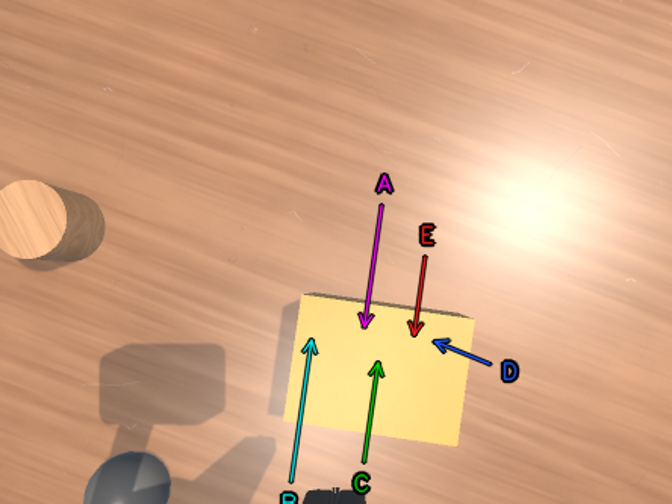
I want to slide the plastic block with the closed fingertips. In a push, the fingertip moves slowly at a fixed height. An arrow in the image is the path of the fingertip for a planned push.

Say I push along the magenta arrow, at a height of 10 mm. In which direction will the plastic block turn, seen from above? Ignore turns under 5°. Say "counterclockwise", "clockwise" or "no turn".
counterclockwise
